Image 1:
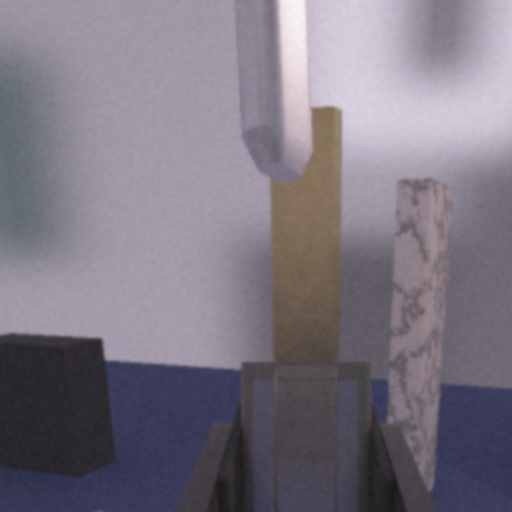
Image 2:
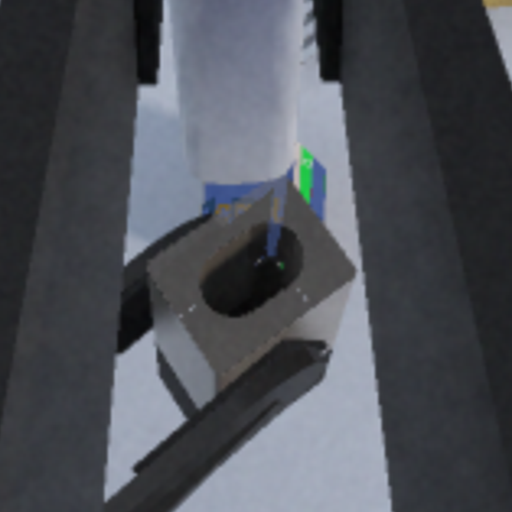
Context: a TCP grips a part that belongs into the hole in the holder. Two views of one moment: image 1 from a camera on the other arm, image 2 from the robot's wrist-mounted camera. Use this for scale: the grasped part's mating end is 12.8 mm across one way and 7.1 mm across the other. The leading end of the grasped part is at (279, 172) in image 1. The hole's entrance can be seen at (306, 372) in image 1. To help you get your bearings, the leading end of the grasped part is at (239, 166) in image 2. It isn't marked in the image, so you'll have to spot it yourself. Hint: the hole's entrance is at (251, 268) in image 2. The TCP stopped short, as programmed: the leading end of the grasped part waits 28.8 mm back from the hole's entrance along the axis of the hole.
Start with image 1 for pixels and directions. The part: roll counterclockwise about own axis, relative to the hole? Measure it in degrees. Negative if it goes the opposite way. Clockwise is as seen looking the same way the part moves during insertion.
-32
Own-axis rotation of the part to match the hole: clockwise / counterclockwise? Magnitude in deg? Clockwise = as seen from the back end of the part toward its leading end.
32° counterclockwise
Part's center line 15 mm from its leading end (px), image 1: (274, 66)
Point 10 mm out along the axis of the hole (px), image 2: (254, 244)
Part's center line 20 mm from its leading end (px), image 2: (238, 89)
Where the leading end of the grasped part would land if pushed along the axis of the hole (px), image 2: (234, 245)
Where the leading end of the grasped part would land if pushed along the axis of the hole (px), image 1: (279, 372)
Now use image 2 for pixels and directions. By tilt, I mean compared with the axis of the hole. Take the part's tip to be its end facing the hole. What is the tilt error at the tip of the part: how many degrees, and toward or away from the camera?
2° toward the camera
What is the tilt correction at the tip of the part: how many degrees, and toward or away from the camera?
2° away from the camera
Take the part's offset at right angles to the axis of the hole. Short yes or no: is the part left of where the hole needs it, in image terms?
Yes
